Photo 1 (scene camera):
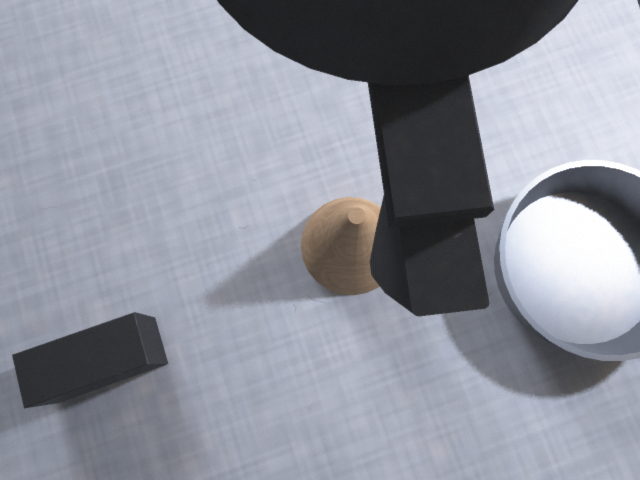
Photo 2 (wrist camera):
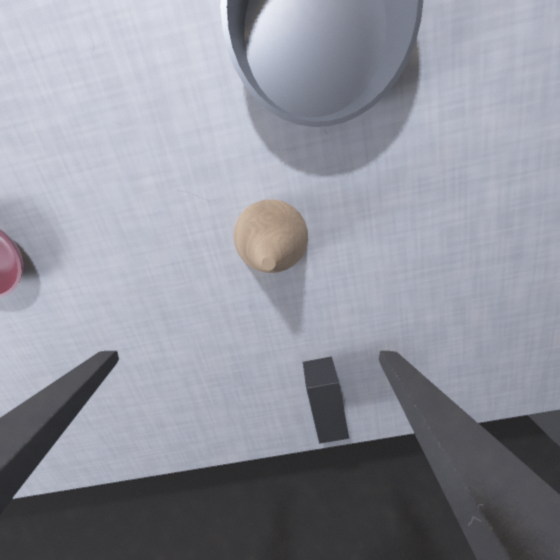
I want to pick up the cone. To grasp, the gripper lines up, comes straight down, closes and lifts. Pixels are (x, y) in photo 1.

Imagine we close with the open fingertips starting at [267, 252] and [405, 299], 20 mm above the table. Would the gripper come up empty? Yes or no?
Yes
